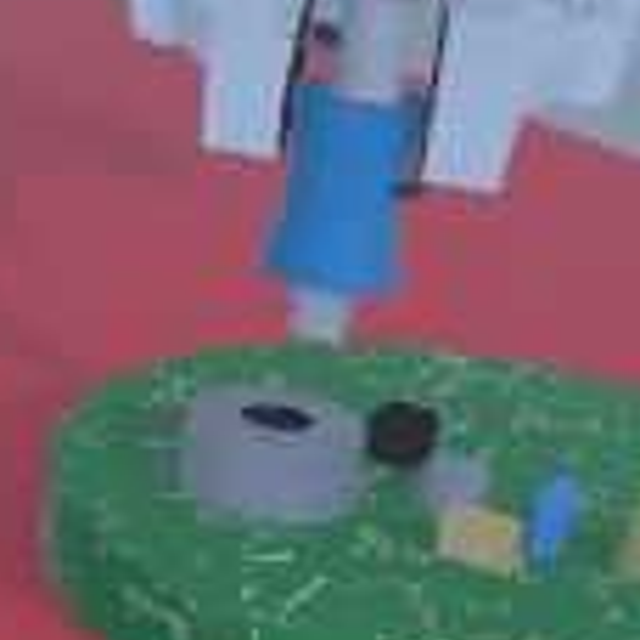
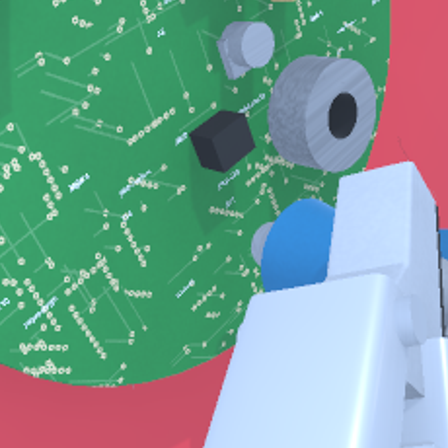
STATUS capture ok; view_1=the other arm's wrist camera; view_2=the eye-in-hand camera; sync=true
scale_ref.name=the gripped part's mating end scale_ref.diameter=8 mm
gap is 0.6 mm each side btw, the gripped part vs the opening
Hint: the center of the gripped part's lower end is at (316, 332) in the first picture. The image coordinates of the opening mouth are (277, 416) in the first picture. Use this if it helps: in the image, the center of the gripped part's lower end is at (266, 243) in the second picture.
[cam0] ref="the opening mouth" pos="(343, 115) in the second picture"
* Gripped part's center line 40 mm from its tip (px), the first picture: (372, 41)
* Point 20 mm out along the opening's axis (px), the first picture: (300, 260)
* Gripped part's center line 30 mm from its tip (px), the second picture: (414, 288)
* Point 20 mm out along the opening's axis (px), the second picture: (433, 130)
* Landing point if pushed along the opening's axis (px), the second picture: (257, 240)
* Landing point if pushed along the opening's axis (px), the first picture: (314, 347)

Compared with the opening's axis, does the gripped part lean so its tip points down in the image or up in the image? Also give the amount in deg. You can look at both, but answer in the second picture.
Down, 1°

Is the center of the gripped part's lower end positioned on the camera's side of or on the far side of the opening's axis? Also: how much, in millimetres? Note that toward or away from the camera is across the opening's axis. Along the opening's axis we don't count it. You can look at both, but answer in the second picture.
Camera's side, 15.7 mm

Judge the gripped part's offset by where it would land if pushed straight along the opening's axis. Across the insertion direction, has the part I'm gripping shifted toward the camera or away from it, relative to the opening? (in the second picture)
It has shifted toward the camera.

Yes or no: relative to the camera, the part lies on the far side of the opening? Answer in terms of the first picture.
Yes

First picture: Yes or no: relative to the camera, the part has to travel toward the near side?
Yes
